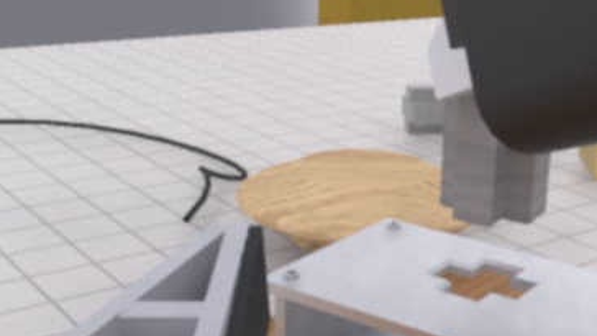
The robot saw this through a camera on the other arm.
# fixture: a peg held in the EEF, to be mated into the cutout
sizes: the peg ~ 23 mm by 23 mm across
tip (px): (492, 210)
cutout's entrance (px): (480, 278)
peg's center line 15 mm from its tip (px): (496, 149)
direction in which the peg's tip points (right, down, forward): [-0.03, 0.93, 0.36]
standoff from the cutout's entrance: 18.6 mm
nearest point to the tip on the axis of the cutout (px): (486, 206)
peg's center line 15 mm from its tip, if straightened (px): (497, 149)
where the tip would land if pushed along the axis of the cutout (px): (486, 282)
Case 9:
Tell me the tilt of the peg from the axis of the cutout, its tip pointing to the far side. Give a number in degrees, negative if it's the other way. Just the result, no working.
1
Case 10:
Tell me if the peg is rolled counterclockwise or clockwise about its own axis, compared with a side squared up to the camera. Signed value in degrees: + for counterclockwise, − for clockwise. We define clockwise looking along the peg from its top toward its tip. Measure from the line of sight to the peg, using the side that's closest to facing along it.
-23
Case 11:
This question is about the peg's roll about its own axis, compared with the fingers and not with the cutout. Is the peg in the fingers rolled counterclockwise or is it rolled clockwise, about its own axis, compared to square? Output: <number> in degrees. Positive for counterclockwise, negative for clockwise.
27
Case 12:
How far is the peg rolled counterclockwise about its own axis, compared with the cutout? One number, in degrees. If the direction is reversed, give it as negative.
3
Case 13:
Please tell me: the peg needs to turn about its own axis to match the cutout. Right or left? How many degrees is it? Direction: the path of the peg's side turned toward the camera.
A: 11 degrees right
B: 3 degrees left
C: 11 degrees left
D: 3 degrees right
B
